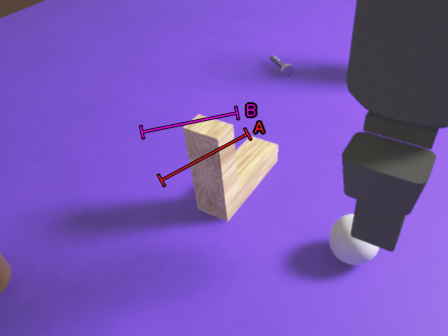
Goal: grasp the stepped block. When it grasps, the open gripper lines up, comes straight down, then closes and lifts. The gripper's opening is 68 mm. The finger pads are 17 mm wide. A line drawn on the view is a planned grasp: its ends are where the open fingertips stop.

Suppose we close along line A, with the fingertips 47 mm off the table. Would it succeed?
Yes
